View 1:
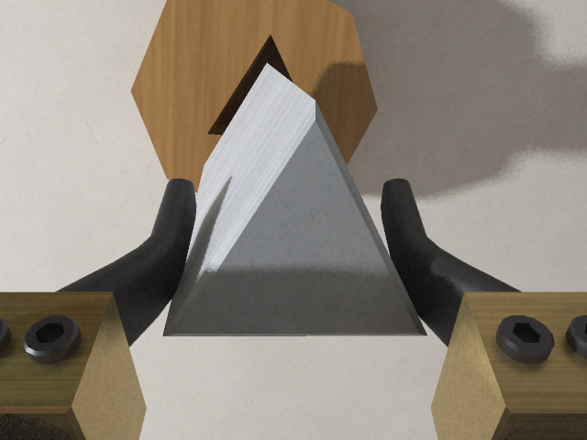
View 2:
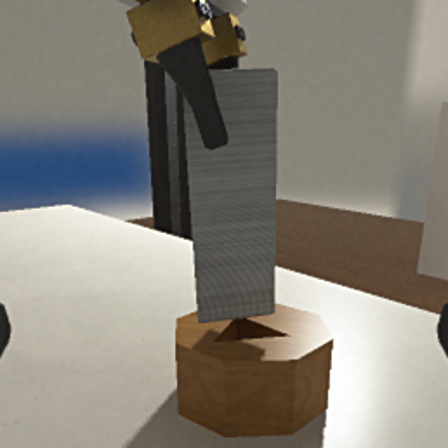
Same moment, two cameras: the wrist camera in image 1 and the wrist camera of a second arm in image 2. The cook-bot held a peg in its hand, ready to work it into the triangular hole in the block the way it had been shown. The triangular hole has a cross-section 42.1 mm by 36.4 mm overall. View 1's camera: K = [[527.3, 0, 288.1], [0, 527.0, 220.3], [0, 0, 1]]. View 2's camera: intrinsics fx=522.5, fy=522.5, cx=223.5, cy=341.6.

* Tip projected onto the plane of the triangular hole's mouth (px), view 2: (231, 328)
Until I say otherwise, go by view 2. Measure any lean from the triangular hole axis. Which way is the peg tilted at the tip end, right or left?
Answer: Right
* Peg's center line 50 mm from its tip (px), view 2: (228, 218)
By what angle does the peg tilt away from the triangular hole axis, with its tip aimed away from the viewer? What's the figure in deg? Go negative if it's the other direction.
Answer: 5
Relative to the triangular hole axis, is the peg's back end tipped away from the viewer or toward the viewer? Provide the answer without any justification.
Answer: Toward
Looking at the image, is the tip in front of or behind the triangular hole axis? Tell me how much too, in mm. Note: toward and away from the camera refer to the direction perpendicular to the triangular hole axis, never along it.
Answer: Behind, 2.6 mm
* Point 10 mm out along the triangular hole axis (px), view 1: (265, 108)
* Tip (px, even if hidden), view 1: (263, 133)
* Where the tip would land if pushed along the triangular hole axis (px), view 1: (264, 128)
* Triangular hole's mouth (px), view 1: (266, 104)
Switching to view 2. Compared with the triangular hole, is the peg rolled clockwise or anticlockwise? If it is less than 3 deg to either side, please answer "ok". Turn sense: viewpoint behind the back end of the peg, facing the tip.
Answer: ok
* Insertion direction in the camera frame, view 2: [0.00, 0.91, 0.40]
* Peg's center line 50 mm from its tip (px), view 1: (273, 165)
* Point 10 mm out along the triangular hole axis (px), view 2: (247, 312)
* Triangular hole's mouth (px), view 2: (247, 330)
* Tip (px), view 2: (231, 310)
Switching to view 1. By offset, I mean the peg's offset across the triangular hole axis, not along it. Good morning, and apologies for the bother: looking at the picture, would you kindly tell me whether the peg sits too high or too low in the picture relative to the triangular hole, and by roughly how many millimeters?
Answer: Too low, by 8.6 mm
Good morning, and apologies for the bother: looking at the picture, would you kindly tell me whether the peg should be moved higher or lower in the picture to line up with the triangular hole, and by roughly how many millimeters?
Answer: Higher, by 8.6 mm
